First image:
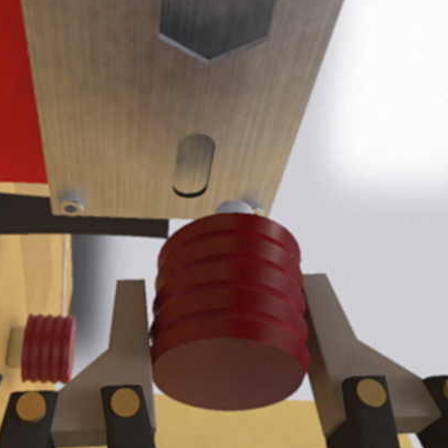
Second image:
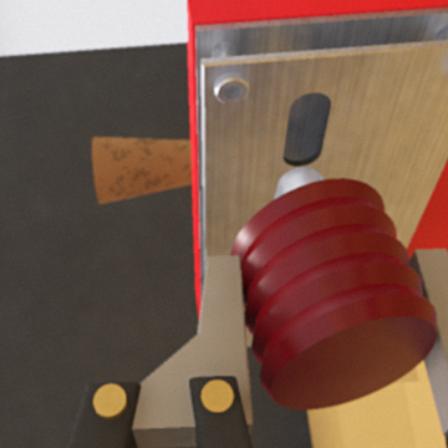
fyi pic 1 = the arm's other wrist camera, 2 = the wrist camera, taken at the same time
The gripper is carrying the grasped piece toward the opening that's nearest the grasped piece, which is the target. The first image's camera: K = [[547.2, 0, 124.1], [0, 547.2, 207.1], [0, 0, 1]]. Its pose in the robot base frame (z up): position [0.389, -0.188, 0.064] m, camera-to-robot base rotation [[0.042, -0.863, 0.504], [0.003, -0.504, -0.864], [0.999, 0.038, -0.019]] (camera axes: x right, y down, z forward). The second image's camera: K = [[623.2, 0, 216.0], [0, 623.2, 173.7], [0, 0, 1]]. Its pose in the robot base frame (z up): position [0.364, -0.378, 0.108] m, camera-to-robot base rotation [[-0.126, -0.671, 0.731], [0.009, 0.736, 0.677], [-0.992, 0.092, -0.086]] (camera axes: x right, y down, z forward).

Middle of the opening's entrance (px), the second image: (306, 132)
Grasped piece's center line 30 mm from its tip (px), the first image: (224, 359)
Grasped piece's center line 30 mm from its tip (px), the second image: (344, 346)
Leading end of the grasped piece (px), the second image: (291, 201)
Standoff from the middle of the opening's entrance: 18 mm
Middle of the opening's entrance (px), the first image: (192, 168)
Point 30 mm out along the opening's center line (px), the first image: (198, 276)
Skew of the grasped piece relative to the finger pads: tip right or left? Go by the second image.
Left
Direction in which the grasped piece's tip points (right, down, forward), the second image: [-0.21, -0.76, 0.62]
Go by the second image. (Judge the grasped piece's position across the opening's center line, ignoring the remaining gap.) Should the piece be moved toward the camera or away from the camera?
away from the camera
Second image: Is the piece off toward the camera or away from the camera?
toward the camera
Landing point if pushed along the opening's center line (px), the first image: (221, 169)
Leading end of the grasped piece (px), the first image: (226, 229)
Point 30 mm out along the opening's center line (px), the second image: (342, 253)
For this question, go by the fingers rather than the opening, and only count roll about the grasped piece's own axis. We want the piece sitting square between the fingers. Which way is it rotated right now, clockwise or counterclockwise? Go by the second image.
Right now it's rotated clockwise, by 4°.
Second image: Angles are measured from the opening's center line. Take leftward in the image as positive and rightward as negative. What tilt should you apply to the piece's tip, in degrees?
-5°
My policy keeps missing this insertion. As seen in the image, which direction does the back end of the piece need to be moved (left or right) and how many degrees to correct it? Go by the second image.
Left, 5 degrees
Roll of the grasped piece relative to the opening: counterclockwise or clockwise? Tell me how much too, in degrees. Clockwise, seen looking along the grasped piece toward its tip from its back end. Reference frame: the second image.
Clockwise, 5°
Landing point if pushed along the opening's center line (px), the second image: (274, 134)
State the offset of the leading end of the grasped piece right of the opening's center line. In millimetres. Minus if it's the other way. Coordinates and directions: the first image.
7
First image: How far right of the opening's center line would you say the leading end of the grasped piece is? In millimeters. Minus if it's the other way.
7
